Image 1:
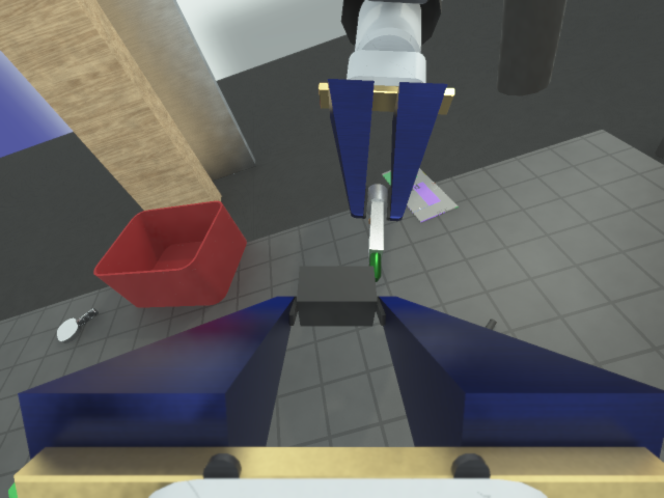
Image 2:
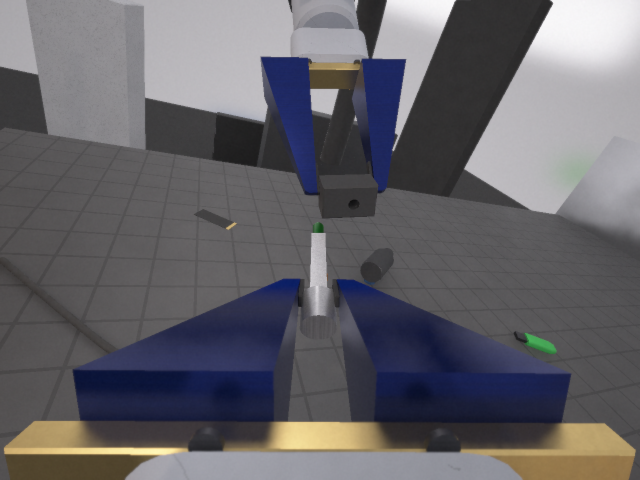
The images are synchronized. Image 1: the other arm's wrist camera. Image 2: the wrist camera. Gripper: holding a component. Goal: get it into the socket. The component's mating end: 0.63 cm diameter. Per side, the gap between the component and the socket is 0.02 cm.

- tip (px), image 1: (374, 280)
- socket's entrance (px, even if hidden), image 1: (331, 279)
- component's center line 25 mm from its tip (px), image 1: (375, 245)
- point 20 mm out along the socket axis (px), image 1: (331, 247)
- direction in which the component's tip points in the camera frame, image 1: [-0.11, 0.71, -0.70]
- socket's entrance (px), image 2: (353, 204)
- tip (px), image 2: (318, 224)
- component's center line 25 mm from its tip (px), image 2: (318, 250)
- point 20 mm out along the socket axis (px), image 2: (361, 221)
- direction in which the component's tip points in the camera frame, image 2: [-0.01, -0.58, 0.81]
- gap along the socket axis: 6 mm
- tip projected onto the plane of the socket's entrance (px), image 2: (317, 219)
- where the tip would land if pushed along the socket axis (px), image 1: (375, 290)

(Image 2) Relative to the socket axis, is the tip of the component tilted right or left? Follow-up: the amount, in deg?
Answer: 7.3° right

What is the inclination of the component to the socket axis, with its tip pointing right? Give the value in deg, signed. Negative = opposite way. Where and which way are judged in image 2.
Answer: 7.3

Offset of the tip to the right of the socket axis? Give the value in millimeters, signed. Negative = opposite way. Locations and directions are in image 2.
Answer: -23

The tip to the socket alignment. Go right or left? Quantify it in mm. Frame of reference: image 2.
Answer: 23 mm right

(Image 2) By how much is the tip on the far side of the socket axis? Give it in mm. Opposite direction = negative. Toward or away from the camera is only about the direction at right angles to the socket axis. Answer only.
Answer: 1

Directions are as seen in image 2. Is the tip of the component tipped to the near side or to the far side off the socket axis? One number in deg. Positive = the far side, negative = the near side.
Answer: -0.8
